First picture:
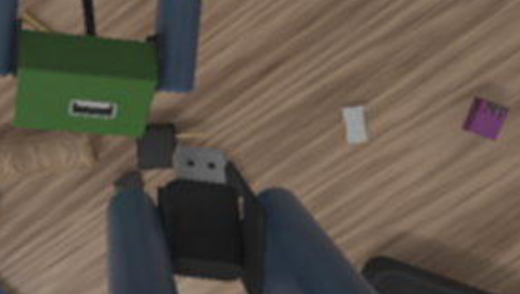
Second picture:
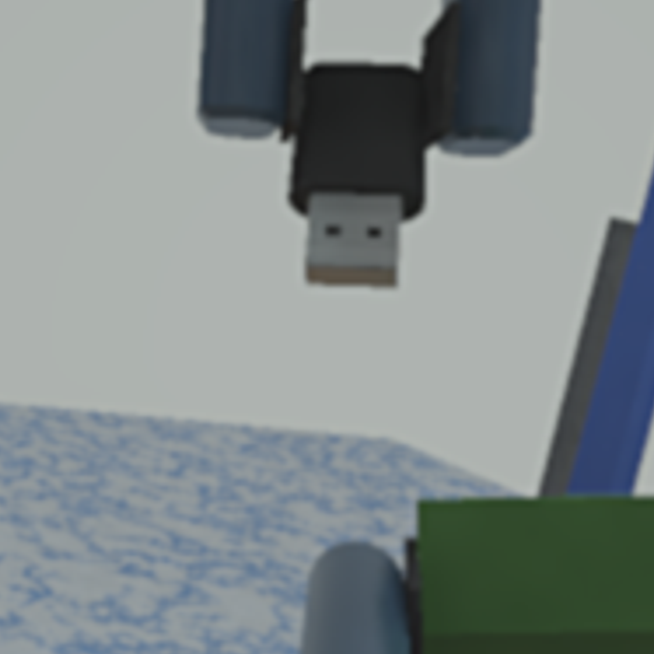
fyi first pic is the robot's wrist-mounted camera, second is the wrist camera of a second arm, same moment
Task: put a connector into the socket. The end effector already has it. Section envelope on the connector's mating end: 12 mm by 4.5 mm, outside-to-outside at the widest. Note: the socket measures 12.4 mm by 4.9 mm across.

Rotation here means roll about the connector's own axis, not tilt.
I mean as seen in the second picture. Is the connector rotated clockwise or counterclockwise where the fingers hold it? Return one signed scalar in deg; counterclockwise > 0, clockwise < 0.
8

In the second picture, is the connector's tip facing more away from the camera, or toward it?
toward

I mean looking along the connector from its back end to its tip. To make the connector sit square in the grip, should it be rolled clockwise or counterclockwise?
counterclockwise

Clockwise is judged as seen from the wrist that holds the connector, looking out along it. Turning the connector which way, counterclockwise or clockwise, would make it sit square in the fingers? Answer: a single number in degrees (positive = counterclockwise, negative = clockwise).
8
